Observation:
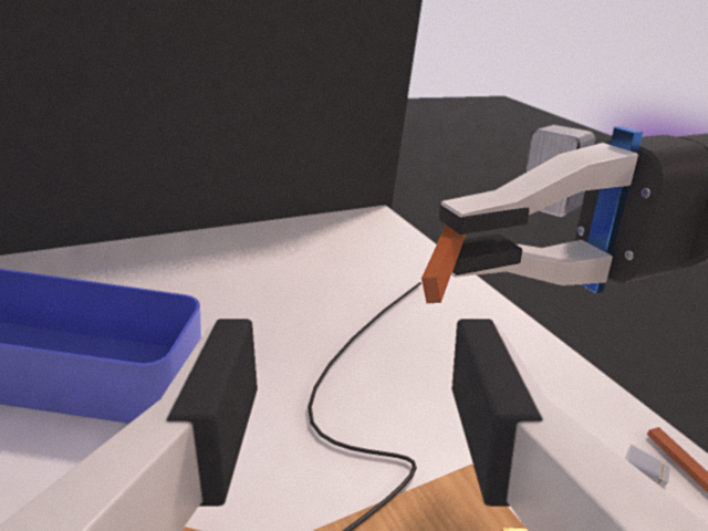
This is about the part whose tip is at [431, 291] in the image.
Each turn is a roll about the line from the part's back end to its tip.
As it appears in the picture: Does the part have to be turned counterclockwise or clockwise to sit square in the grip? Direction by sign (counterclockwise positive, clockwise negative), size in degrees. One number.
-15
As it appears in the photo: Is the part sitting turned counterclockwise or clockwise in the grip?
counterclockwise
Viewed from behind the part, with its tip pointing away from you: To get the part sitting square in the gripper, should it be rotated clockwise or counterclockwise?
counterclockwise
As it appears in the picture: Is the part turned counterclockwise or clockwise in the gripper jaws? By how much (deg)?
15° counterclockwise
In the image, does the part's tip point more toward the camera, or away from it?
toward
